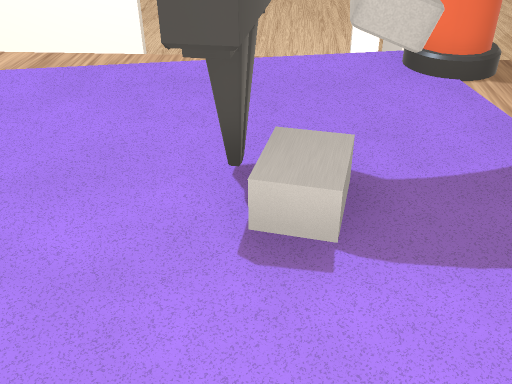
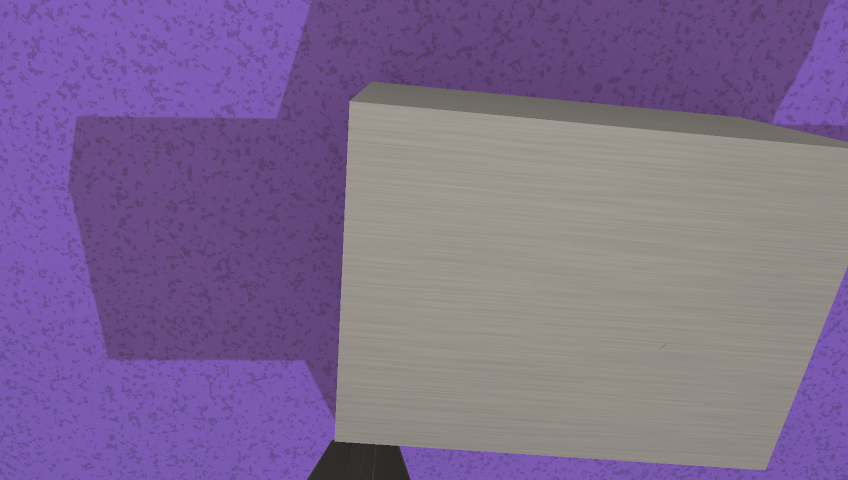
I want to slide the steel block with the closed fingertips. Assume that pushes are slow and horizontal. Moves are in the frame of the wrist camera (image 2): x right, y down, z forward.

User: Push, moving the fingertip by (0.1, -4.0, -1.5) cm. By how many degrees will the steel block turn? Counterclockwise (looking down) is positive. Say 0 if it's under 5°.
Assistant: -28
